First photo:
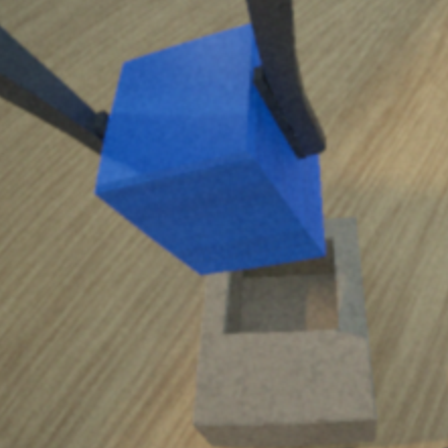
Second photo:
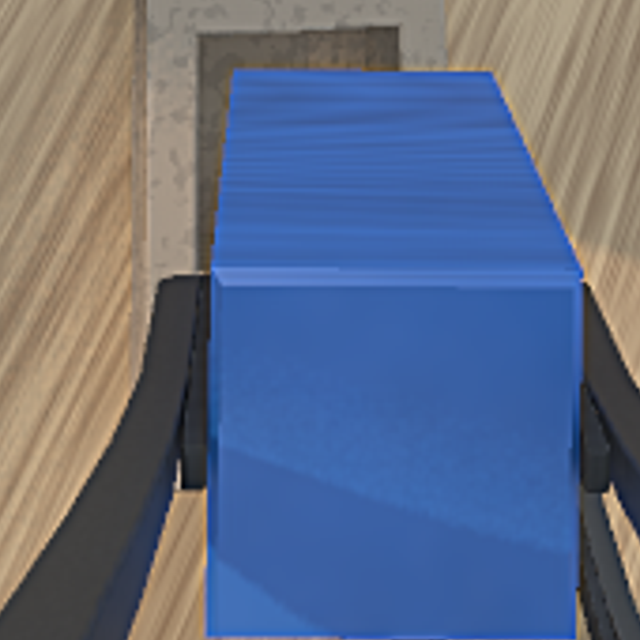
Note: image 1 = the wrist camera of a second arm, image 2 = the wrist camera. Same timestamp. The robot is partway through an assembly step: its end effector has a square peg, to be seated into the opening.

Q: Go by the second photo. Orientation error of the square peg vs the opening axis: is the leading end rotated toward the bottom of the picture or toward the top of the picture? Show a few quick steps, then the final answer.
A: Leading end at [360, 195]
30 mm back along its center line: [378, 335]
If it were straight, that would be at [438, 260]
The difference has a component of 75.3 px toward the bottom of the picture
At about 10.15 px/mm, that's 75.3 / 10.15 = 7.4 mm
Its back end leans asin(7.4 / 30) = 14° that way, so its leading end points toward the top of the picture
So: up
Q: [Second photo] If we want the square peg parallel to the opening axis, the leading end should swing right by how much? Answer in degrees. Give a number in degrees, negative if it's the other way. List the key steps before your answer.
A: Leading end at [360, 195]
30 mm back along its center line: [378, 335]
If it were straight, that would be at [438, 260]
The difference has a component of 57.0 px left
At about 8.67 px/mm, that's 57.0 / 8.67 = 6.6 mm
Its back end leans asin(6.6 / 30) = 13° that way, so its leading end points right
So: -13
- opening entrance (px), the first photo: [281, 283]
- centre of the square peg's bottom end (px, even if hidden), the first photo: [261, 208]
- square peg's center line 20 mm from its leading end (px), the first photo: [231, 171]
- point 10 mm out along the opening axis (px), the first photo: [277, 265]
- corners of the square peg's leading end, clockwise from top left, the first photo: [211, 169], [315, 146], [322, 254], [206, 272]
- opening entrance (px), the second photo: [303, 144]
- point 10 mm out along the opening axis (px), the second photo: [319, 156]
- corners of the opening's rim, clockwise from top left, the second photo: [197, 37], [400, 25], [410, 250], [198, 273]
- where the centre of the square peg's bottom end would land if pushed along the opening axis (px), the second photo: [296, 143]
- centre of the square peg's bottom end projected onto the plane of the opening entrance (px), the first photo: [278, 282]
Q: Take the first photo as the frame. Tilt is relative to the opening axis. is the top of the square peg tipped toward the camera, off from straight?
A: yes
